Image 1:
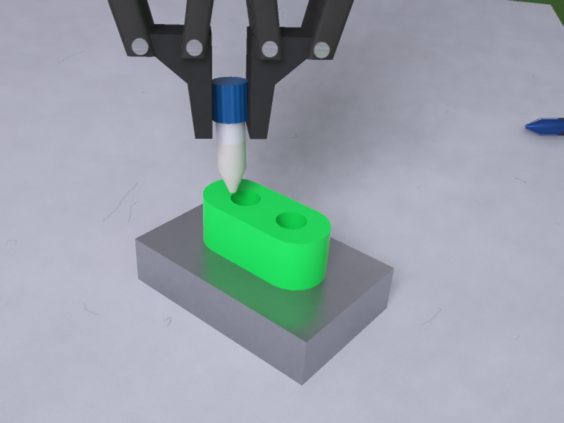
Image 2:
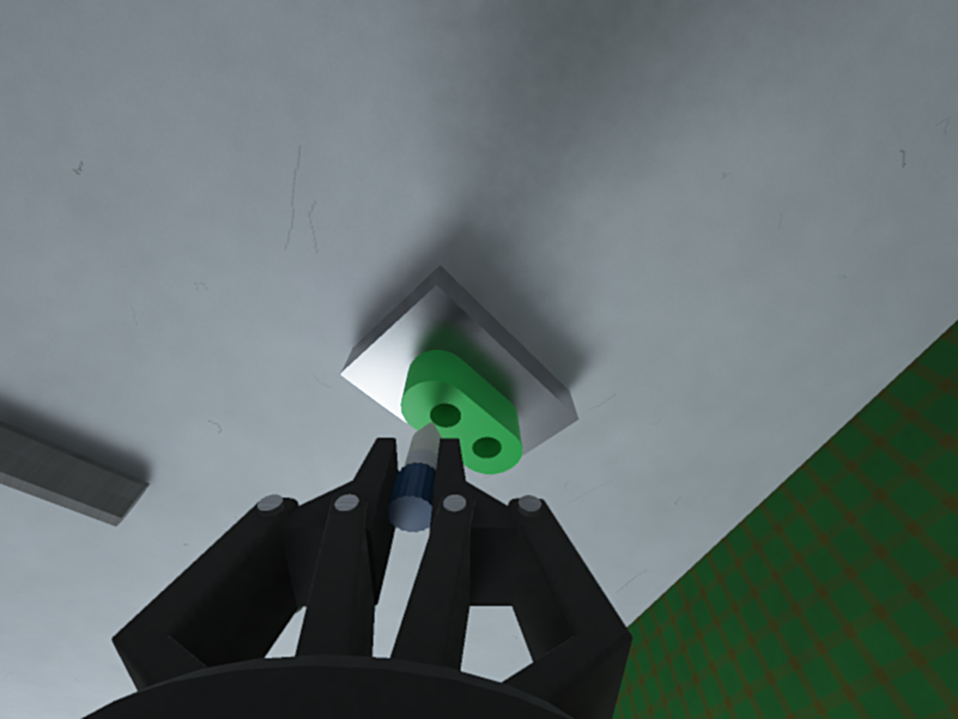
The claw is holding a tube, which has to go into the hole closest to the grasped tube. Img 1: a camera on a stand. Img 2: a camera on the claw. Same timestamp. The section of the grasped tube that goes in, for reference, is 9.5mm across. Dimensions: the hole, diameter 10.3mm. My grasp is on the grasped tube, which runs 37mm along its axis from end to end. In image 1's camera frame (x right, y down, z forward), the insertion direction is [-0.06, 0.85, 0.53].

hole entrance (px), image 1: (245, 198)
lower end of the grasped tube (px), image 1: (232, 191)
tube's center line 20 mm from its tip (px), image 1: (230, 134)
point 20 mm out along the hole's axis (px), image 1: (247, 145)
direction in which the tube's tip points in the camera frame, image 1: [0.00, 0.91, 0.42]
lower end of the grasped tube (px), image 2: (431, 425)
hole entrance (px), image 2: (445, 415)
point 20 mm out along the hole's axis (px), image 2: (441, 461)
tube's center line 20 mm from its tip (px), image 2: (421, 466)
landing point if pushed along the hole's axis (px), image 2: (431, 418)
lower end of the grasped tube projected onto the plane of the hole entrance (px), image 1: (232, 200)

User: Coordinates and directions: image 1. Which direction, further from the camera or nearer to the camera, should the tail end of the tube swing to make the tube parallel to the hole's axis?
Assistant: nearer

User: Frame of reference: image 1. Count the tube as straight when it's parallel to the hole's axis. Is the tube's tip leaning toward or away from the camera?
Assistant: It's leaning toward the camera.

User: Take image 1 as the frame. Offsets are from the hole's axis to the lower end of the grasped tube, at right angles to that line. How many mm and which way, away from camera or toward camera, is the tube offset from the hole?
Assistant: 1.6 mm toward the camera.

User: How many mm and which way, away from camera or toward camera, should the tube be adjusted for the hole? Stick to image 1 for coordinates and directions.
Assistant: 1.6 mm away from the camera.

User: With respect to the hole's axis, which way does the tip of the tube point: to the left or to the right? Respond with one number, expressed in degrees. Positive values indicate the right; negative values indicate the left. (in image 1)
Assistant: 3

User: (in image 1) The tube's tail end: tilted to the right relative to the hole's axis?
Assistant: no

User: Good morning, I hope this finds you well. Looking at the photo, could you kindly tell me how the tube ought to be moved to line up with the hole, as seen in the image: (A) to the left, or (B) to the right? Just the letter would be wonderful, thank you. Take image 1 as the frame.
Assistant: B

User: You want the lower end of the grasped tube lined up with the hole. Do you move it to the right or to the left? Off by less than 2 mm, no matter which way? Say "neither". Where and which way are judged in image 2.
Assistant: right

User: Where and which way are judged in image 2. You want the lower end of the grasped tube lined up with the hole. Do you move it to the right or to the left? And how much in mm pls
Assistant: 4.3 mm right
